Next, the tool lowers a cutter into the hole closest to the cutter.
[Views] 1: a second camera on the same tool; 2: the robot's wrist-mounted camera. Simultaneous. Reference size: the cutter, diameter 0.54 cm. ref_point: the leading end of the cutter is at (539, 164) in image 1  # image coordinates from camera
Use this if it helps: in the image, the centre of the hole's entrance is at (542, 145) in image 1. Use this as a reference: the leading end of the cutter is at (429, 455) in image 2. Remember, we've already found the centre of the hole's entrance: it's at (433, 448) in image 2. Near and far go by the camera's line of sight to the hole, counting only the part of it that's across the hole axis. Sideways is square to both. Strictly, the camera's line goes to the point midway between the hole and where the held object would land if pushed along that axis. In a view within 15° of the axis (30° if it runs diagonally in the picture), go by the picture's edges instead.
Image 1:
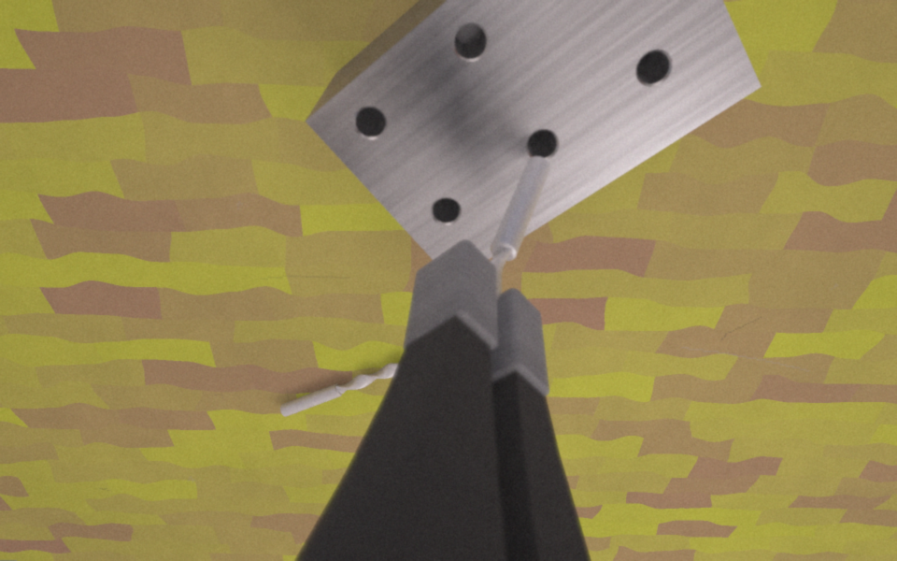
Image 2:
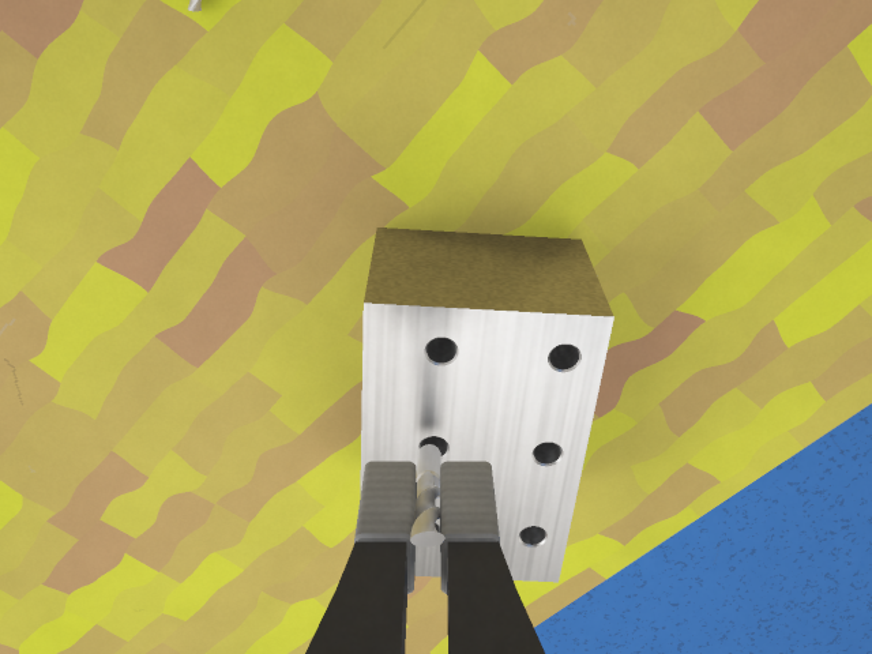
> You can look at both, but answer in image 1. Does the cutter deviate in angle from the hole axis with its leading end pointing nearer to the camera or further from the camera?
Nearer
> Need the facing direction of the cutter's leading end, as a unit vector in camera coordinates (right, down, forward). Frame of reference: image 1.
[0.35, -0.75, 0.56]
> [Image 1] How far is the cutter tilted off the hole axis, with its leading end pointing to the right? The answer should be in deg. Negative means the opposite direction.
27
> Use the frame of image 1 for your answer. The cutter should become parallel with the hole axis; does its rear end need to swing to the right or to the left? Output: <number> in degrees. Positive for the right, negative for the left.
27
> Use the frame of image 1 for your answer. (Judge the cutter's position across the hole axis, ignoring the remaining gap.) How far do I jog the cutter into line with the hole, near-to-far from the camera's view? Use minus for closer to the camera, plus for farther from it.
-1.7 mm
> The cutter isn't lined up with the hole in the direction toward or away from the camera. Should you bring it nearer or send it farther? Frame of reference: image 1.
Nearer
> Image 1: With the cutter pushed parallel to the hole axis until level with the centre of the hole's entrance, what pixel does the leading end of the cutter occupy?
(536, 155)
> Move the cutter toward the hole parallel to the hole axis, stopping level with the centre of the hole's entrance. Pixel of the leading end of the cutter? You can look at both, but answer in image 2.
(429, 440)
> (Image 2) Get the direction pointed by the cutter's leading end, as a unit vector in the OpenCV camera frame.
[0.00, -0.04, 1.00]
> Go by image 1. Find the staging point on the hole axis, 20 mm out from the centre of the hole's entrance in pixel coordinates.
(556, 181)
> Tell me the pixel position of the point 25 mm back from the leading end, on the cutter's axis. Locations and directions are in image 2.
(428, 481)
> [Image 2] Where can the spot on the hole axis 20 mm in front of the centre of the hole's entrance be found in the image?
(433, 507)
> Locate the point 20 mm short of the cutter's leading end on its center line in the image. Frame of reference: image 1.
(513, 227)
